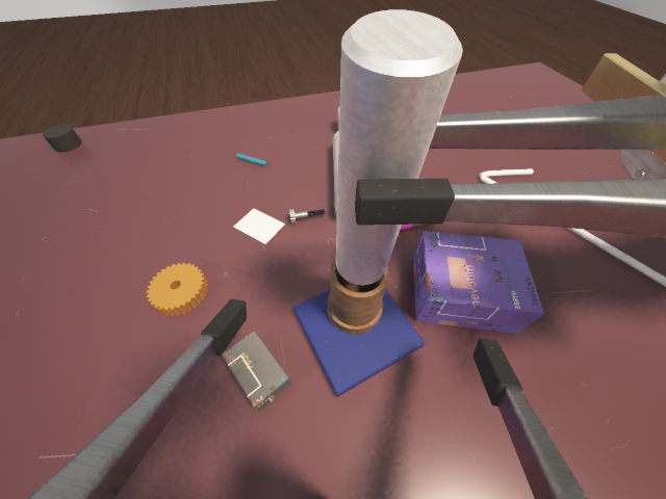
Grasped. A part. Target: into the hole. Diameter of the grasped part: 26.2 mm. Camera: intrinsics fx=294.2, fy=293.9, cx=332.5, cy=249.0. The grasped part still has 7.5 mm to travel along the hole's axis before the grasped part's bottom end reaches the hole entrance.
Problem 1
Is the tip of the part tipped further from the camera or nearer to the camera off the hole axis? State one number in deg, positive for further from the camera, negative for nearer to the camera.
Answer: +7
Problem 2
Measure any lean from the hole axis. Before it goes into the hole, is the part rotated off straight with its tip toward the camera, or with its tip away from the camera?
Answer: It's rotated with its tip away from the camera.
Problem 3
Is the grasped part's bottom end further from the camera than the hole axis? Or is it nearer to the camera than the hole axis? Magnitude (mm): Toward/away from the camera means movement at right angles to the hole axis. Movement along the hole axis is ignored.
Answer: 0.0 mm
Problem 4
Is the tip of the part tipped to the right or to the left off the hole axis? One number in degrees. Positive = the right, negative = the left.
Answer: -1
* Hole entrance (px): [359, 271]
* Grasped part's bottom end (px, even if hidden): [360, 263]
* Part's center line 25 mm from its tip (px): [365, 237]
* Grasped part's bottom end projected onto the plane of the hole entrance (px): [359, 271]
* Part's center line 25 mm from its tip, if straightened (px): [365, 232]
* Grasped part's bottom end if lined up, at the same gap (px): [360, 263]
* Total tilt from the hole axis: 7 deg
